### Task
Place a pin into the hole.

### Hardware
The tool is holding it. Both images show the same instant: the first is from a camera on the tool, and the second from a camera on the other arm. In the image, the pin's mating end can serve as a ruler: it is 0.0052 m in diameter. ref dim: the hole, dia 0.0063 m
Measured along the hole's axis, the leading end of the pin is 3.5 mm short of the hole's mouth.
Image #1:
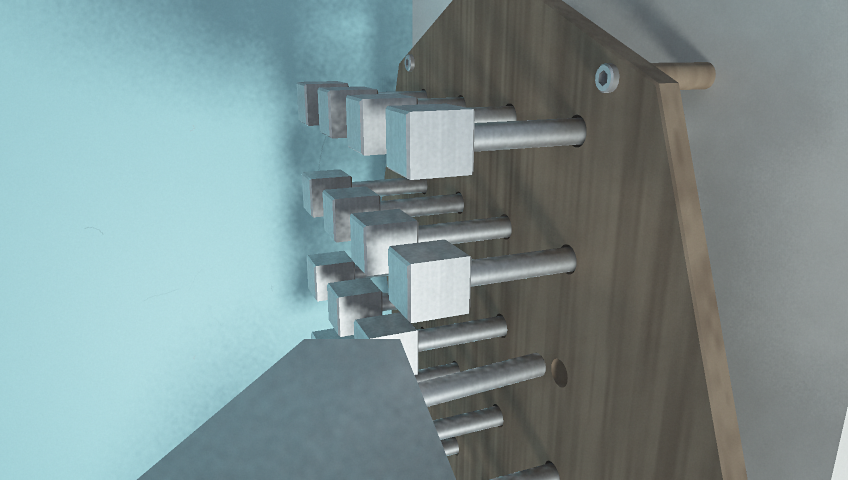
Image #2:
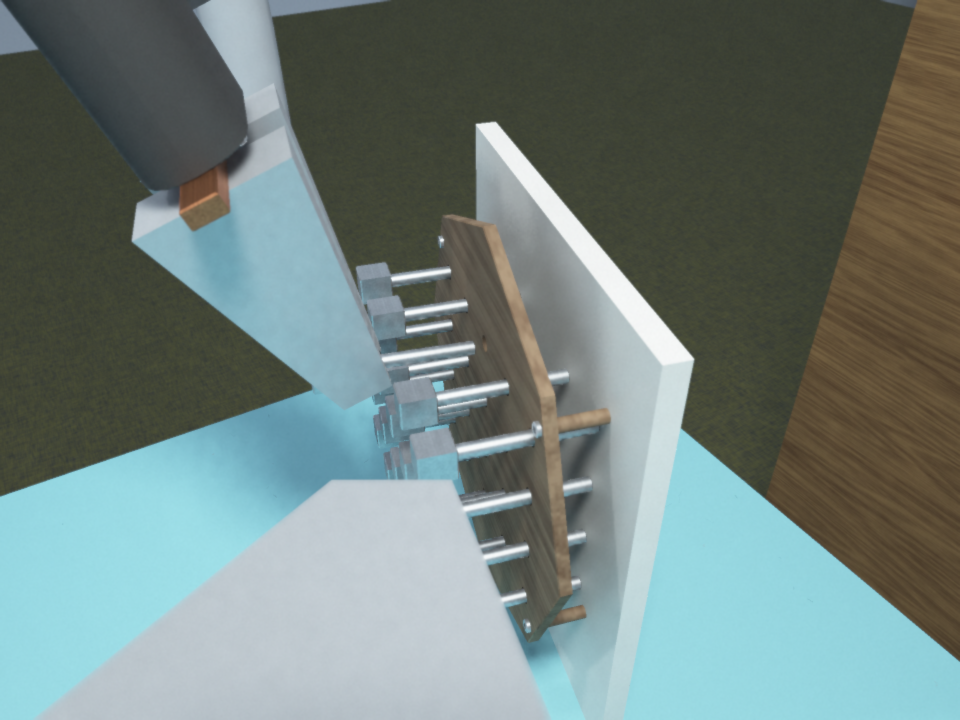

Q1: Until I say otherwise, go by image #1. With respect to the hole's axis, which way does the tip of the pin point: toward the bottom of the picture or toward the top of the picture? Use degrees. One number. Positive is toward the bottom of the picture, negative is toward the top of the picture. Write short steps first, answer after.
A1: Tip at [540, 363]
20 mm back along its center line: [459, 385]
If it were straight, that would be at [457, 381]
The difference has a component of 4.1 px toward the bottom of the picture
At about 4.94 px/mm, that's 4.1 / 4.94 = 0.8 mm
Its tail end leans asin(0.8 / 20) = 2° that way, so its tip points toward the top of the picture
=> -2

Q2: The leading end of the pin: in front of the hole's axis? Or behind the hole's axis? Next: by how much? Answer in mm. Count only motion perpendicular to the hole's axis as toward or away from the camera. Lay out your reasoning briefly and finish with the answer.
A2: Image #1: tip at [540, 363], hole at [559, 373]
Image #2: tip at [474, 347], hole at [484, 343]
Let g be the gap along the axis, d the offset away from image #1's camera, and s the offset downward in image #1
s ≈ -2.8 mm
In image #1 it looks 3.6 mm out along the axis: 0.86 g + 0.51 d + 0.01 s = 3.6
In image #2 it looks 0.9 mm across the axis (down is positive): 1.0 d + 0.06 s = 0.9
Solving: g = 3.6 mm, d = 1.1 mm
=> Behind, 1.1 mm

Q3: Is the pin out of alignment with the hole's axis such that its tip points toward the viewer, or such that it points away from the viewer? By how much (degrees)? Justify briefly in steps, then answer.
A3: If it were straight, the pin would be seen about 61° from end-on
It's seen about 59° from end-on
Its tail end leans 61 - 59 = 2° toward the viewer, so its tip points away from the viewer
=> Away, 2 deg
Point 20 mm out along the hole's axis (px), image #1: [477, 391]
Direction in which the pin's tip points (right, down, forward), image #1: [0.91, -0.15, 0.39]
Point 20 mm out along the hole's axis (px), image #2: [430, 352]
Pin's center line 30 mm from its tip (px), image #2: [393, 359]
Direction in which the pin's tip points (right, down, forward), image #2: [0.95, -0.15, 0.26]
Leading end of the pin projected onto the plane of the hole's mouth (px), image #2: [483, 346]
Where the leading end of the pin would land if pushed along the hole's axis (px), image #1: [553, 361]

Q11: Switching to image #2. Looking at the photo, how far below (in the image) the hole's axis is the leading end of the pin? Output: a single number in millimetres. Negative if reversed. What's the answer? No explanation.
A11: 0.9
